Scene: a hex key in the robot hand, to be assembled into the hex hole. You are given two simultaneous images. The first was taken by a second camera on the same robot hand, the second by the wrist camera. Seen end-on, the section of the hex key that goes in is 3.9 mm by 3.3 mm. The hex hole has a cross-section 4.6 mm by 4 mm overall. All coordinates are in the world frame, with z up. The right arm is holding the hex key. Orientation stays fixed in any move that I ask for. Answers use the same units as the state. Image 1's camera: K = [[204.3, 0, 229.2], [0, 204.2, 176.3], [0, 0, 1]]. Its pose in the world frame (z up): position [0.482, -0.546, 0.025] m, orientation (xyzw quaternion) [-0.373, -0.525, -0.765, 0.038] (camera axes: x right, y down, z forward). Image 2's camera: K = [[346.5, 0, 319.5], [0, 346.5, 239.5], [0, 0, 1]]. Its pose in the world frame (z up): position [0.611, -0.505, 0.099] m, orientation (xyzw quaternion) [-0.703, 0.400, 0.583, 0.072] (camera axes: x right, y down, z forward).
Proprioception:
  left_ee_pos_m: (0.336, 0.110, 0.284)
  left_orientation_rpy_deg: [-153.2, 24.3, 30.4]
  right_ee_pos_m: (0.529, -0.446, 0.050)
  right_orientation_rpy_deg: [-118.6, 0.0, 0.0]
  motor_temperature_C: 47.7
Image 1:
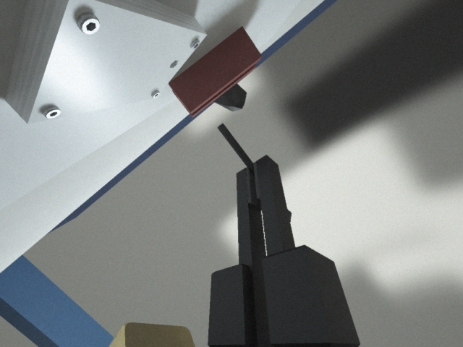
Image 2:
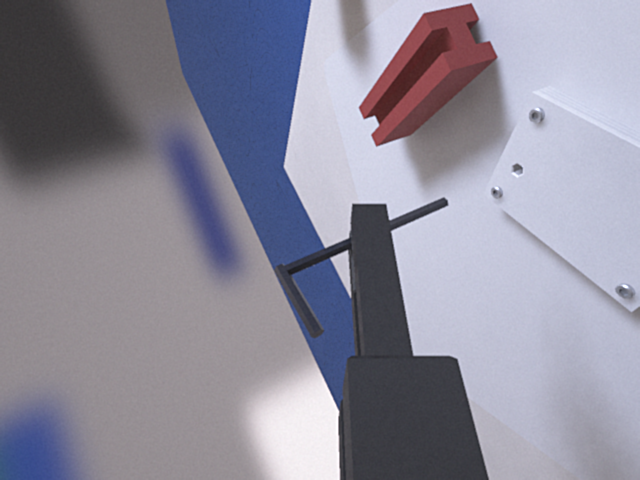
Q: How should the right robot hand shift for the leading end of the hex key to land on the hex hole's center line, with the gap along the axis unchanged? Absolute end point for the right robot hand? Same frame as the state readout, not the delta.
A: (0.529, -0.446, 0.050)

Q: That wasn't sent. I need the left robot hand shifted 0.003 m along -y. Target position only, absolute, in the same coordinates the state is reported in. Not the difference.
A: (0.336, 0.107, 0.284)
